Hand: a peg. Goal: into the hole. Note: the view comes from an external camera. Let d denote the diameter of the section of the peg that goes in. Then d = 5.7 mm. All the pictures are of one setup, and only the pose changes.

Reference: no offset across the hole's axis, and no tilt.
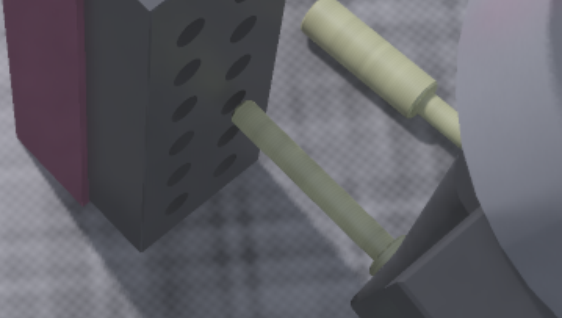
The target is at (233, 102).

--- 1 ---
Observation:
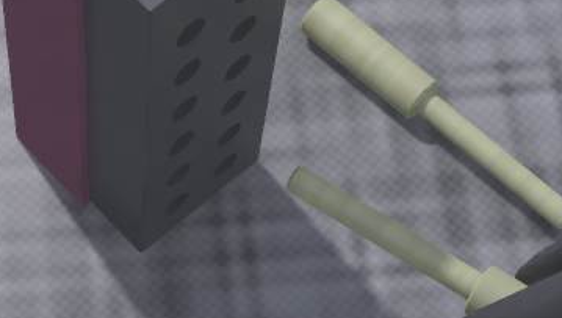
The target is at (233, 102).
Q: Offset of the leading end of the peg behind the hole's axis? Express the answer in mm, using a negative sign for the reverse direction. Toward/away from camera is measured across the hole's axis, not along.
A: -1
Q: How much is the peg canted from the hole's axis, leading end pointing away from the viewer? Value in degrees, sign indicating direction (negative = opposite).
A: -3
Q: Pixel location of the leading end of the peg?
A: (293, 177)
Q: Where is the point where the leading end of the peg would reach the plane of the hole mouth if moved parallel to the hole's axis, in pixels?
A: (224, 109)
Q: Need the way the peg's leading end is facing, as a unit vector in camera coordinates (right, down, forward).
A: [-0.81, -0.52, 0.28]

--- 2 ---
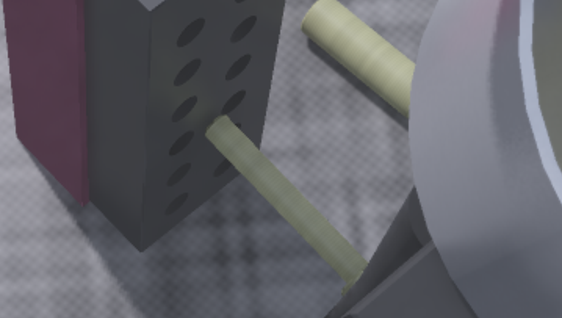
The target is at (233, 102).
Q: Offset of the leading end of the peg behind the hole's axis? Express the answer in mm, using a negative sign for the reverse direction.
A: -1
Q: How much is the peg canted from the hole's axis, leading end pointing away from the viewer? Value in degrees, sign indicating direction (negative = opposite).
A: -7
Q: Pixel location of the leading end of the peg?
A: (213, 123)
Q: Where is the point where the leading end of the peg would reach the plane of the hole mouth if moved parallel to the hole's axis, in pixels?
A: (211, 121)
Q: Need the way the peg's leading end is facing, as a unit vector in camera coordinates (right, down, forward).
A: [-0.67, -0.72, 0.18]

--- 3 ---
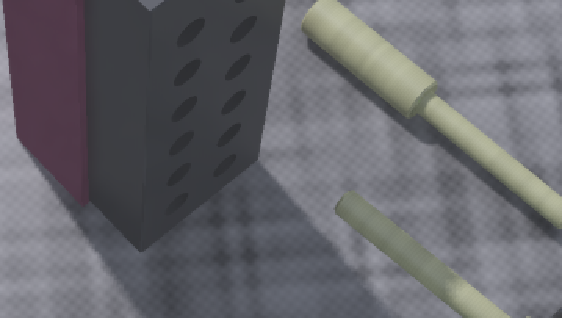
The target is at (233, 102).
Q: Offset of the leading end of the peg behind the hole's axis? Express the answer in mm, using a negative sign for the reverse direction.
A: 2
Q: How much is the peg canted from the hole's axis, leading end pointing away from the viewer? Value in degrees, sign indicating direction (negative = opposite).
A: -3
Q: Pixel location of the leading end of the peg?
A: (342, 199)
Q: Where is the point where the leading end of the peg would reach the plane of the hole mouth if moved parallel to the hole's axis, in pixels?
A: (239, 100)
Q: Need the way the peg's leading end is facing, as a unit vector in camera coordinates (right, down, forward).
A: [-0.73, -0.63, 0.26]

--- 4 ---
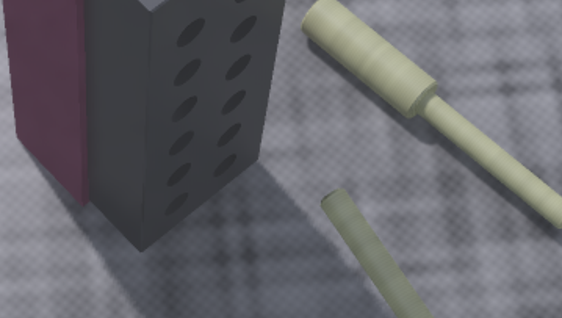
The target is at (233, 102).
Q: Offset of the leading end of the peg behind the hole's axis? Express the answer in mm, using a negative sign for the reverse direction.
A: 2
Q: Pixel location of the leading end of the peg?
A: (330, 195)
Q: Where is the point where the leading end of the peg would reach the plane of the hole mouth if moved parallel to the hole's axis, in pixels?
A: (237, 103)
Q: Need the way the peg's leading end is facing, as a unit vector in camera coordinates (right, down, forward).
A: [-0.53, -0.81, 0.25]

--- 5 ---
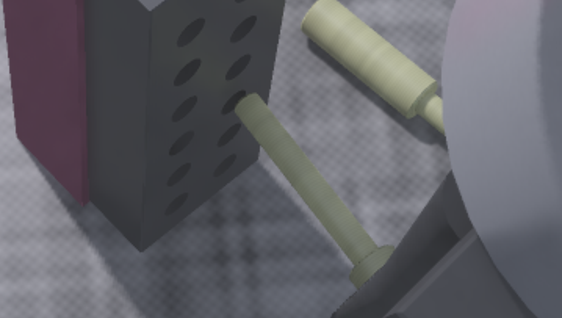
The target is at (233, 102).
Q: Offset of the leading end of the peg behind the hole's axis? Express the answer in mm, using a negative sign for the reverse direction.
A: -1
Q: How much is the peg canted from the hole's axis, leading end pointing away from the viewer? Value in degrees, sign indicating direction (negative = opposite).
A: 3
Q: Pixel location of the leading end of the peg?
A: (244, 100)
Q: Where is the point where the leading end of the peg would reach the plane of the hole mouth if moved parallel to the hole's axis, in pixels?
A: (238, 95)
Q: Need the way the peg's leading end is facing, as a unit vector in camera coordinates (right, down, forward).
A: [-0.55, -0.76, 0.35]

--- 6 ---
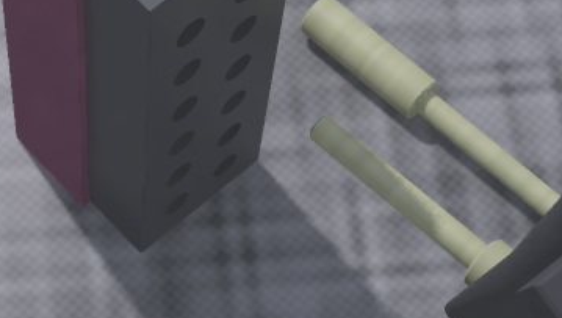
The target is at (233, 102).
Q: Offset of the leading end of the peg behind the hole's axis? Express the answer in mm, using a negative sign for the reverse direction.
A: -2
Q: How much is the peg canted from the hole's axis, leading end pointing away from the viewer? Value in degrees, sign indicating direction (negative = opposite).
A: 3
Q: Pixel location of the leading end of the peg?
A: (317, 125)
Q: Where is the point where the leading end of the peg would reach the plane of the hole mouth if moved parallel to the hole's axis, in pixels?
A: (260, 69)
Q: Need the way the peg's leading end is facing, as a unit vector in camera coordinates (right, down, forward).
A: [-0.69, -0.63, 0.36]

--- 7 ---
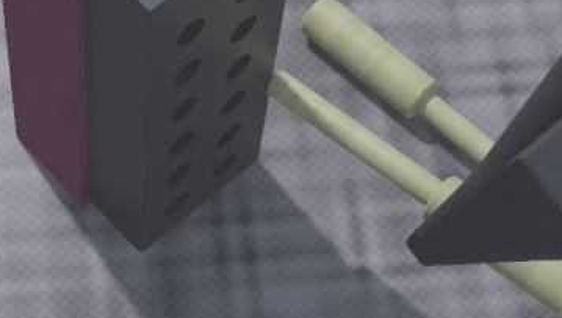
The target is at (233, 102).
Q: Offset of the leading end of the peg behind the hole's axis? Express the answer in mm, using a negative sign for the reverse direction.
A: 8
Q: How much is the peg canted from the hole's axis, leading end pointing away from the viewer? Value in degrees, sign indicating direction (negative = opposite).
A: 2
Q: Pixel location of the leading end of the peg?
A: (273, 81)
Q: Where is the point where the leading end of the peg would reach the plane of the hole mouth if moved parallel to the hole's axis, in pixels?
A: (272, 79)
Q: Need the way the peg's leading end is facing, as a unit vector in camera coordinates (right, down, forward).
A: [-0.74, -0.57, 0.35]
